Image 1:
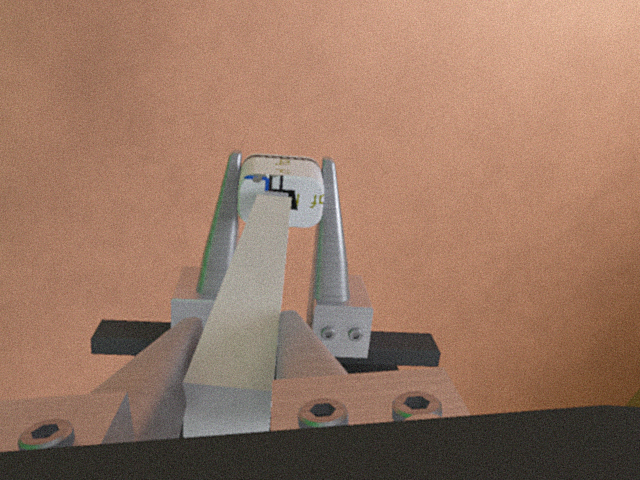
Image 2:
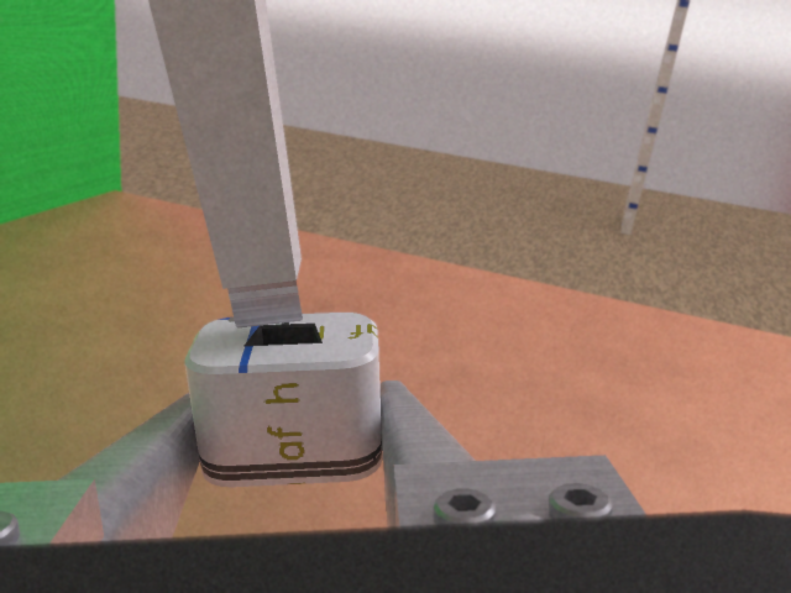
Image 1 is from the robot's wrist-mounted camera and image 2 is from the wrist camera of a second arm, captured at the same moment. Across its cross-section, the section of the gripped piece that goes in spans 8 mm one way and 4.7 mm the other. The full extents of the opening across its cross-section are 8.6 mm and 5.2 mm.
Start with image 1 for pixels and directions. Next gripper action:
Tilt the gripped piece's rear end 5° to the right, pivoting on its leading end. Shift the gripped piece 1.4 mm to the right and 0.7 mm away from the viewer. Then push it straight in.
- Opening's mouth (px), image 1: (281, 199)
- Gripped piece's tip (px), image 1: (275, 200)
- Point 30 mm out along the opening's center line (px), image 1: (281, 255)
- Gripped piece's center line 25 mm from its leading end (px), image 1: (265, 245)
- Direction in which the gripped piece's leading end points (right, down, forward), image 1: [0.03, -0.47, 0.88]
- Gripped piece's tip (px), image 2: (272, 316)
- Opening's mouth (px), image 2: (285, 334)
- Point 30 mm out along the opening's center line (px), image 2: (261, 76)
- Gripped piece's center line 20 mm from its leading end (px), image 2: (240, 152)
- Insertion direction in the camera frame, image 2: [0.03, 0.92, 0.39]
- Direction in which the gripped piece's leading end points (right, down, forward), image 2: [0.11, 0.91, 0.39]
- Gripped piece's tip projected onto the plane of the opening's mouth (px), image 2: (273, 332)
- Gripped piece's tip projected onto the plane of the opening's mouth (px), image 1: (275, 196)
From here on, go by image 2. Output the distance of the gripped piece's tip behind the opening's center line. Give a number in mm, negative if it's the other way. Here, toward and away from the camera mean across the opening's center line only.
0.8
